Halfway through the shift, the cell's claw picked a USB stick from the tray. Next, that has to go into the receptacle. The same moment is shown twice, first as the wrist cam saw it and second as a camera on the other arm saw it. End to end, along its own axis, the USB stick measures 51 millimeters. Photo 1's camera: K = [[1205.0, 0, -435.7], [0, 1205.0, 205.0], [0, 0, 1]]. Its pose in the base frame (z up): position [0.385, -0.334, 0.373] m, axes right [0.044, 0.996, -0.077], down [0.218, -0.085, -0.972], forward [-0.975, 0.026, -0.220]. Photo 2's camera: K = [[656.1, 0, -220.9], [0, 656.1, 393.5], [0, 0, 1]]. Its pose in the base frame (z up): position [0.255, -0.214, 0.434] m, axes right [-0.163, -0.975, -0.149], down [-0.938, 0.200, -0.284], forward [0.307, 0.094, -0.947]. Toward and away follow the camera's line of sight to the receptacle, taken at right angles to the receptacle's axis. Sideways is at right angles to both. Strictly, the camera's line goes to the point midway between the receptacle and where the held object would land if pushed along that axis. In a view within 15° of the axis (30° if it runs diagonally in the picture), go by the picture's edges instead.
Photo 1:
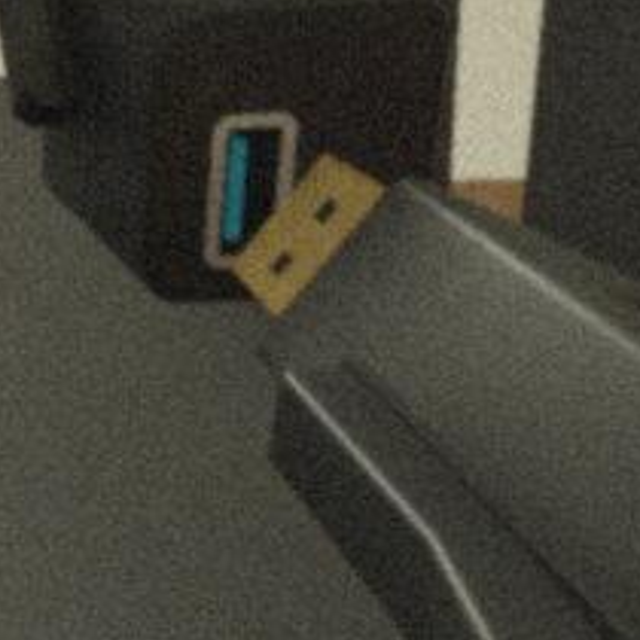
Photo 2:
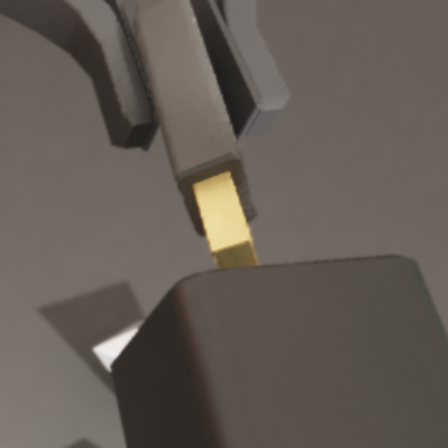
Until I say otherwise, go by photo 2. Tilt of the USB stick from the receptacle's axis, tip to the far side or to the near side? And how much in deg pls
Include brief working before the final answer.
Tip at (239, 268)
50 mm back along its center line: (164, 25)
If it were straight, that would be at (159, 6)
The difference has a component of 19.1 px to the far side
At about 4.33 px/mm, that's 19.1 / 4.33 = 4.4 mm
Its tail end leans asin(4.4 / 50) = 5° that way, so its tip points to the near side
Final answer: 5 degrees to the near side
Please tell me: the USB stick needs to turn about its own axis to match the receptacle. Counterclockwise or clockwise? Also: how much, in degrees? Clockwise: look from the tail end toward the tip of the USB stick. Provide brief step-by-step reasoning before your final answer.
Across its tip, its midline runs from (219, 274) to (258, 262)
Matched to the receptacle, that would run from (221, 269) to (257, 267)
So it's rolled about 32° clockwise
Final answer: 32 degrees counterclockwise
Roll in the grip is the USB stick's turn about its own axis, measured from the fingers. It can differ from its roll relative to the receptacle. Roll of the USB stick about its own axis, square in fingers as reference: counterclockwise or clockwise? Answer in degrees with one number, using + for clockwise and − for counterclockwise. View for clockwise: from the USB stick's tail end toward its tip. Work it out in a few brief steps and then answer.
Across its tip, its midline runs from (219, 274) to (258, 262)
Square in the fingers, that would run from (221, 269) to (257, 267)
So it's rolled about 31° clockwise
Final answer: 31
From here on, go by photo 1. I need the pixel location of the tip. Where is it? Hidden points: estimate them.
(297, 222)
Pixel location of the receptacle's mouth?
(249, 192)
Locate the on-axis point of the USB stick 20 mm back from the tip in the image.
(420, 334)
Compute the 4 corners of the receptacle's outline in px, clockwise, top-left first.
(227, 128), (283, 125), (271, 253), (217, 256)
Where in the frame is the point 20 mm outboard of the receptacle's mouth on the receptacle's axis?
(366, 268)
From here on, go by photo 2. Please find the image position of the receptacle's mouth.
(256, 327)
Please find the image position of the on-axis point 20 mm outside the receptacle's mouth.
(219, 202)
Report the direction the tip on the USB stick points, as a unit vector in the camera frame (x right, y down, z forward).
[-0.05, 0.90, -0.42]
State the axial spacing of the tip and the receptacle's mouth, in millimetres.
9.0
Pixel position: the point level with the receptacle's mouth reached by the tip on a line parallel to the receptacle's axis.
(256, 327)
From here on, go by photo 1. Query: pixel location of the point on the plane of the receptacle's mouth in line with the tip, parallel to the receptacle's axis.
(249, 191)
